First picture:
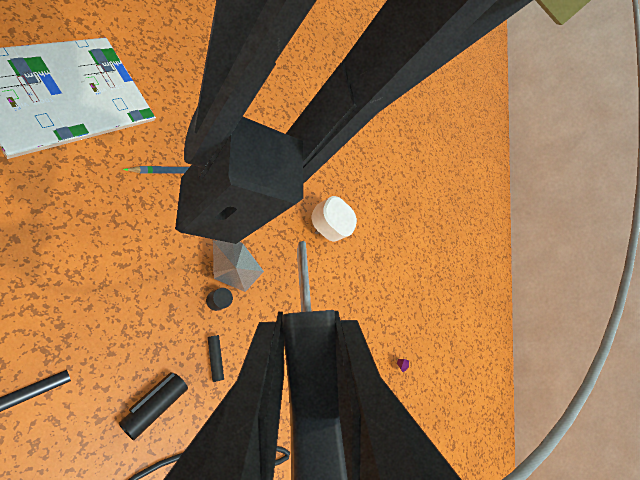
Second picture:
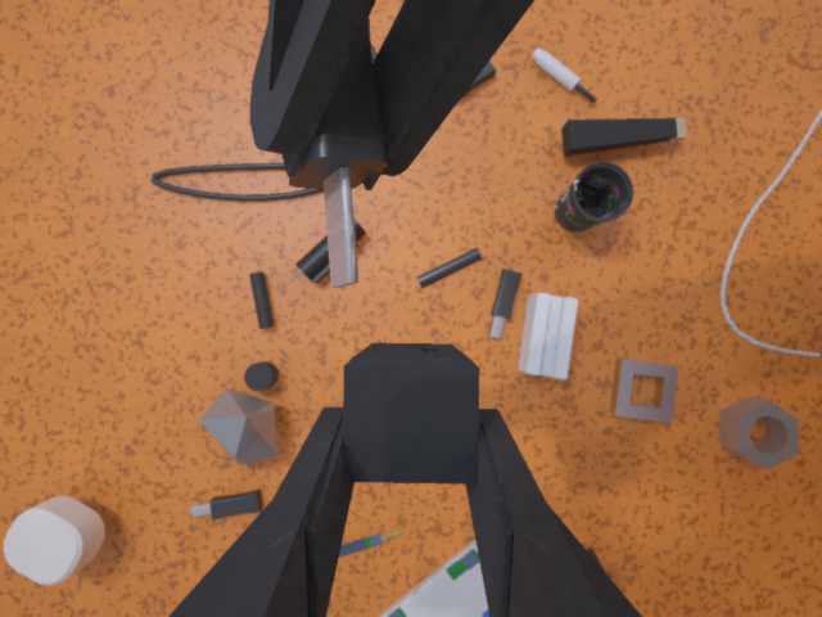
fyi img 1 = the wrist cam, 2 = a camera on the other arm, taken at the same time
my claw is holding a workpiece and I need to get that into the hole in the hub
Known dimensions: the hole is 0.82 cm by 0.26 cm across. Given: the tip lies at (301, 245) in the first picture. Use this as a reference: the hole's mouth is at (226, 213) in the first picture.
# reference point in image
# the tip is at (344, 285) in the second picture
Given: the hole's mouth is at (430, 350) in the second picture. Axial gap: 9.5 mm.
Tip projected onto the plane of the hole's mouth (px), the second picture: (343, 356)
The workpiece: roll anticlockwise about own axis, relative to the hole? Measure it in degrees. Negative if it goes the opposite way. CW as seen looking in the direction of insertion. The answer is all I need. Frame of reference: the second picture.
30
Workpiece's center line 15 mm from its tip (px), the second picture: (336, 174)
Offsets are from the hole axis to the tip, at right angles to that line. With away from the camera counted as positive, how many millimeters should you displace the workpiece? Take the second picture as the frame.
12 mm
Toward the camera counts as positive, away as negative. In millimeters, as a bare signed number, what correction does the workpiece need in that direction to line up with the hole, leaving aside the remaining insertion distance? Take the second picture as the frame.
-12
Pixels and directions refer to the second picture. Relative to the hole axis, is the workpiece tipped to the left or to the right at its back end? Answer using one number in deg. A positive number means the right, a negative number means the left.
-5
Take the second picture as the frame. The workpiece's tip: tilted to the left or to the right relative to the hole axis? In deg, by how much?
5° right
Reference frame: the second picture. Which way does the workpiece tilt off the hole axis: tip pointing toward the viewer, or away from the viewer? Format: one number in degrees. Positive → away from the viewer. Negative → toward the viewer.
-1
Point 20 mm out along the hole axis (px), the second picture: (431, 225)
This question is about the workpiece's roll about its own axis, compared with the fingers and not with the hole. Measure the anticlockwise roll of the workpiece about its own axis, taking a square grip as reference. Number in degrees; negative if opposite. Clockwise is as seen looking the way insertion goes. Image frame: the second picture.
-5
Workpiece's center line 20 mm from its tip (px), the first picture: (308, 341)
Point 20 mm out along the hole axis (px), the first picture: (220, 298)
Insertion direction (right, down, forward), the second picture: [-0.01, 1.00, -0.01]
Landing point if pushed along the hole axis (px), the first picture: (300, 206)
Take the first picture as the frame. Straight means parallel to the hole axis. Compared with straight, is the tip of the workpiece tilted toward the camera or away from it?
The tip is tilted 3° toward the camera.
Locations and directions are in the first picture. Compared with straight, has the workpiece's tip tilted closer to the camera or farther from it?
Closer to the camera.
